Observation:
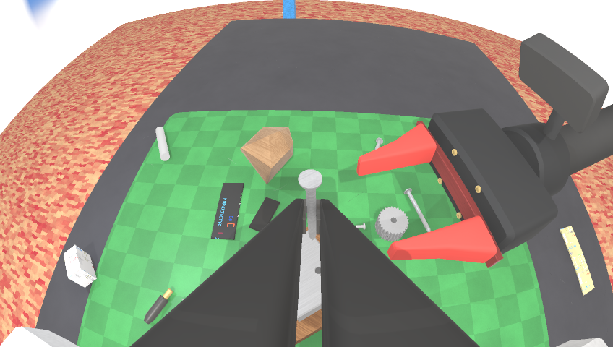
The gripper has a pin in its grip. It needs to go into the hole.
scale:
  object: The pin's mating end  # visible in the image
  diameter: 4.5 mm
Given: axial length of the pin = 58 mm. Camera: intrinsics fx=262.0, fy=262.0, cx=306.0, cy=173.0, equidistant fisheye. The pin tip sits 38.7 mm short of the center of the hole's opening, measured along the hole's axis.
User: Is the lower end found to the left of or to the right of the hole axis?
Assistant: Left

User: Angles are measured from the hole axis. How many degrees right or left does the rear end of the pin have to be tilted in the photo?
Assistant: 2° right.

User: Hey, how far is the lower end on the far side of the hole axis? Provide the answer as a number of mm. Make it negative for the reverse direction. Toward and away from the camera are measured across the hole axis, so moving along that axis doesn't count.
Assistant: 6

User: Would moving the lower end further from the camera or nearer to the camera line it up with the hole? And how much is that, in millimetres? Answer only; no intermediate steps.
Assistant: Nearer, 6 mm
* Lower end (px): (312, 239)
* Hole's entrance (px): (318, 270)
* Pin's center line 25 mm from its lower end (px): (311, 219)
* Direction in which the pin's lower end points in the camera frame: [0.04, 0.64, 0.77]
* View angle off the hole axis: 18°
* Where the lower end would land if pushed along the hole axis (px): (311, 262)
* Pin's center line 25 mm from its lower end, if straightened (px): (313, 219)
